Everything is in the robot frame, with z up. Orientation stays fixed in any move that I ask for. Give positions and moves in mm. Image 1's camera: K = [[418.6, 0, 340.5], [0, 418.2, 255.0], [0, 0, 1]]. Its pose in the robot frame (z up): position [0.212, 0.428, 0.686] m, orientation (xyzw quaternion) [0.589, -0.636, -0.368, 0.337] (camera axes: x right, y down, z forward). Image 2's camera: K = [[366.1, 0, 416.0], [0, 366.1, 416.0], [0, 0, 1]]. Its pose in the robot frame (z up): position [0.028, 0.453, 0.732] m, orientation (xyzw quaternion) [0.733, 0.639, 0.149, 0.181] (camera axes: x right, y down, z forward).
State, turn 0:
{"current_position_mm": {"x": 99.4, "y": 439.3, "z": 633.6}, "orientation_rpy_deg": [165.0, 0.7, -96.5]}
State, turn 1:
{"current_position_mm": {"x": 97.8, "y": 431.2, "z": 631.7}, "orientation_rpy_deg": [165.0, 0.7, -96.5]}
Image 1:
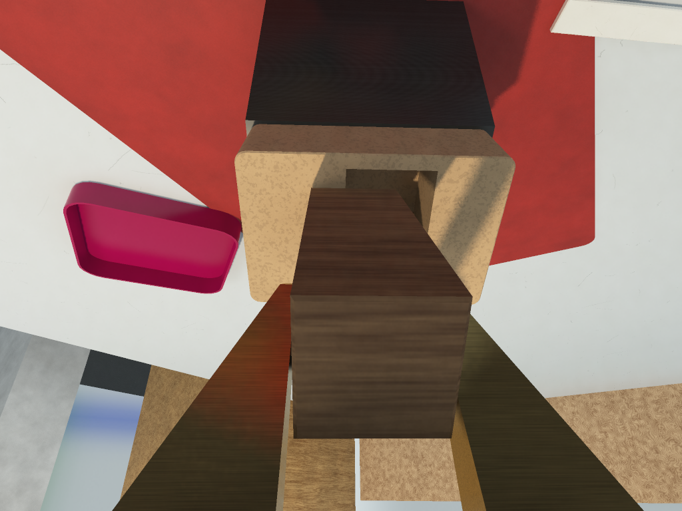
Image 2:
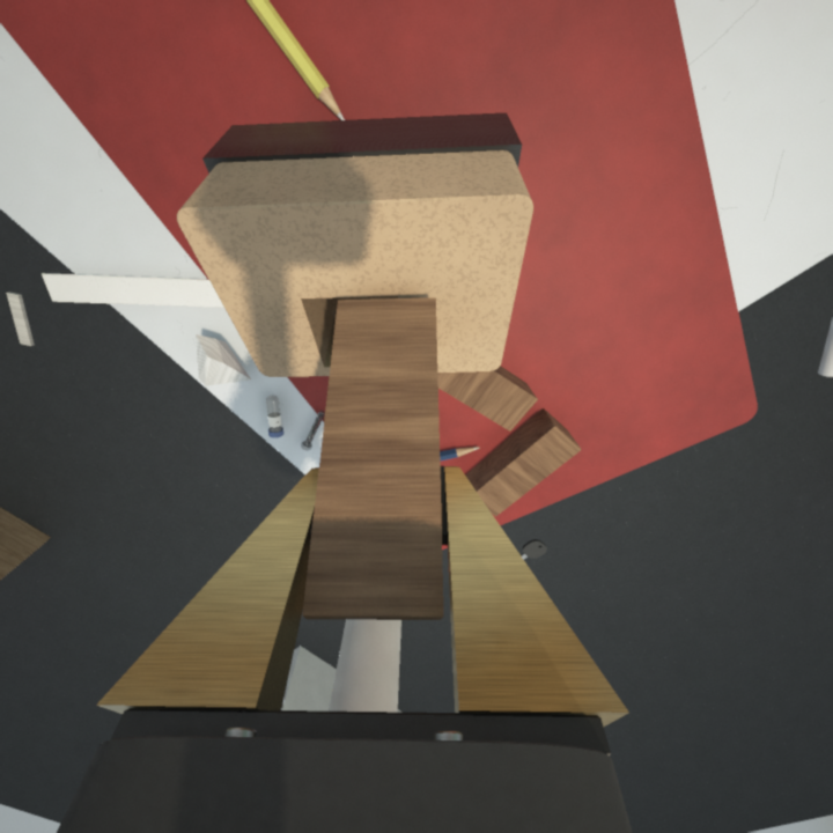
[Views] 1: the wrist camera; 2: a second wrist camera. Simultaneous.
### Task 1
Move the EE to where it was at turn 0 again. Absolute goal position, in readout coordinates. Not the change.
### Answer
{"x": 99.4, "y": 439.3, "z": 633.6}
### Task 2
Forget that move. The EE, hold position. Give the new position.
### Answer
{"x": 97.8, "y": 431.2, "z": 631.7}
